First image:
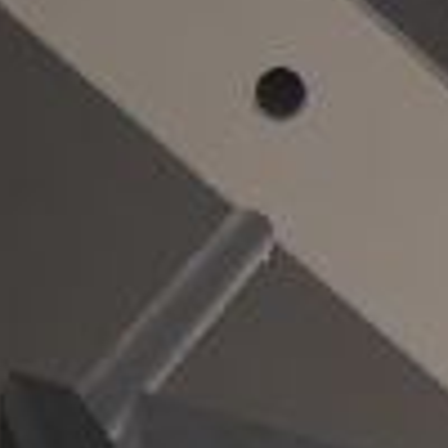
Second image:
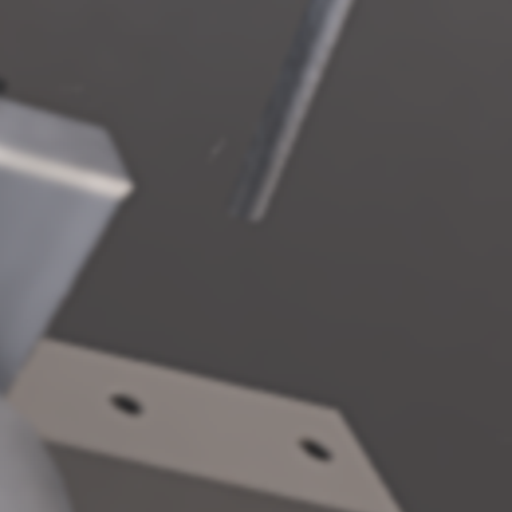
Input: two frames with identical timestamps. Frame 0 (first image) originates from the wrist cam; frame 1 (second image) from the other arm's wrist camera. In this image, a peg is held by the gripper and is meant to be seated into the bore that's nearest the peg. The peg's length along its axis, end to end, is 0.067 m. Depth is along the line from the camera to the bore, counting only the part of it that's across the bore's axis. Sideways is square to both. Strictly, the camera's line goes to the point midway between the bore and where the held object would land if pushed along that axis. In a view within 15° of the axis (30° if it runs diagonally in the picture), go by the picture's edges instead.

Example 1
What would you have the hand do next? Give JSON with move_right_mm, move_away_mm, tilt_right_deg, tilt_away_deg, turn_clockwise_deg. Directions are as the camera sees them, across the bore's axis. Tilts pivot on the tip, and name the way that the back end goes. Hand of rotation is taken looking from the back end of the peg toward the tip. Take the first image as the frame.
{"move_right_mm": -1.0, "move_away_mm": -1.0, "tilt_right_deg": 10, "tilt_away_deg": 0, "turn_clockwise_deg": 0}
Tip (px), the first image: x=248, y=234
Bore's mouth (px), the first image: x=279, y=93
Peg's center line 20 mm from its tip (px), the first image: x=179, y=315
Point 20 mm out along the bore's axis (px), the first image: x=257, y=163
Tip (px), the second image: x=243, y=211
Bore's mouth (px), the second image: x=125, y=402
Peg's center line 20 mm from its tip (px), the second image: x=297, y=79
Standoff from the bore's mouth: 34.0 mm
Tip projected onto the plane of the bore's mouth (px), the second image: x=135, y=406
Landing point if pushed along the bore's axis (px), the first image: x=285, y=106
